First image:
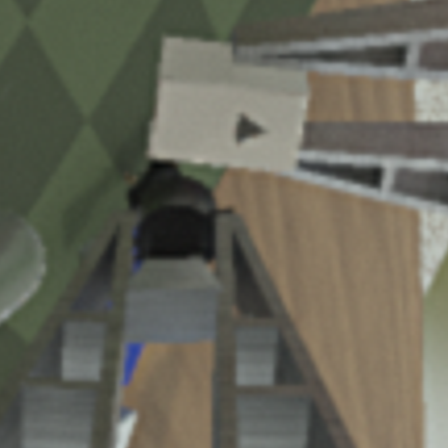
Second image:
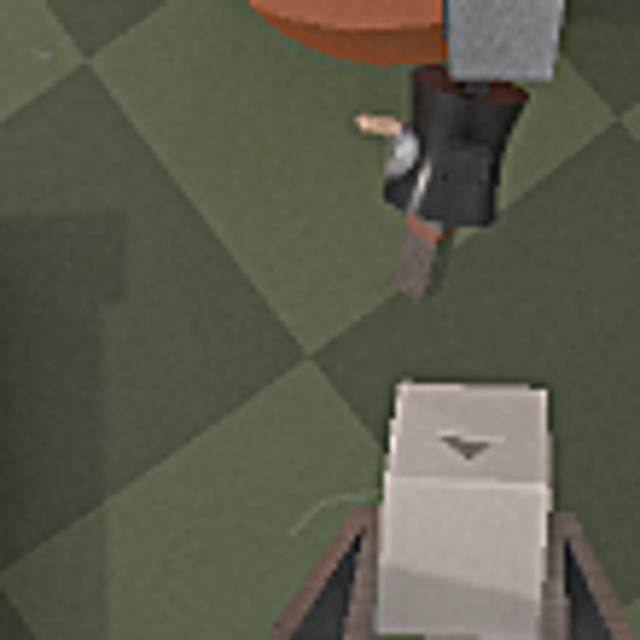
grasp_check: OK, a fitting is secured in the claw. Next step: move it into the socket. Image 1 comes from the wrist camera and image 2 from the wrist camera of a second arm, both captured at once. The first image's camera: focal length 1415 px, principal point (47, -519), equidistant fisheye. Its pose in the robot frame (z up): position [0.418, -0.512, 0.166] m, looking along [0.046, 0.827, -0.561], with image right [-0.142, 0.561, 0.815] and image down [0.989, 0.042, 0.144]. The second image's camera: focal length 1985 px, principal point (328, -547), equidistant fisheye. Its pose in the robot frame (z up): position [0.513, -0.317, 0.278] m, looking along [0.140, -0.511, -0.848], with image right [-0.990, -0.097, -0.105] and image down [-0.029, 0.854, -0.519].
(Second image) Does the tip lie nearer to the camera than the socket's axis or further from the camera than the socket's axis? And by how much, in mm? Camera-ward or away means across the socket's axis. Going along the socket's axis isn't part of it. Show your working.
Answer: The second image: tip at (417, 292), socket at (469, 443)
The first image: tip at (180, 190), socket at (247, 129)
Let g be the gap along the axis, d the offset away from the second image's camera, and s the offset to the right in the second image
s ≈ -5.5 mm
In the second image it looks 14.2 mm out along the axis: 0.91 g + 0.41 d + 0.01 s = 14.2
In the first image it looks -9.8 mm across the axis (right is positive): -0.99 d + 0.12 s = -9.8
Solving: g = 11.5 mm, d = 9.2 mm
Final answer: Further, 9.2 mm

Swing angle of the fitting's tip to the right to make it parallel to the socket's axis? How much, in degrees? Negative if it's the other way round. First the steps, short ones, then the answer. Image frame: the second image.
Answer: Tip at (417, 292)
20 mm back along its center line: (467, 94)
If it were straight, that would be at (428, 89)
The difference has a component of 39.7 px to the right
At about 10.97 px/mm, that's 39.7 / 10.97 = 3.6 mm
Its back end leans asin(3.6 / 20) = 10° that way, so its tip points to the left
Final answer: +10

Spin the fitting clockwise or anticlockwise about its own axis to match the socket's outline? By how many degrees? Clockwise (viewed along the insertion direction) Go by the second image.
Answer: Unclear from this view: probably between 38° clockwise and 6° clockwise. A closer look or another angle would help.
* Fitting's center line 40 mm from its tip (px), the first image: (172, 297)
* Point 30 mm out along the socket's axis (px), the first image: (246, 229)
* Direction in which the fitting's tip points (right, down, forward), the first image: [0.11, 0.15, 0.98]
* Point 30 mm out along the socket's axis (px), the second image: (488, 133)
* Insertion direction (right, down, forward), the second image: [-0.04, 1.00, -0.07]
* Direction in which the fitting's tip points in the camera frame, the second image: [-0.22, 0.97, -0.05]
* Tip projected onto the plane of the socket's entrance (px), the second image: (411, 402)
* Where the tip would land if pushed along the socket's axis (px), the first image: (183, 154)
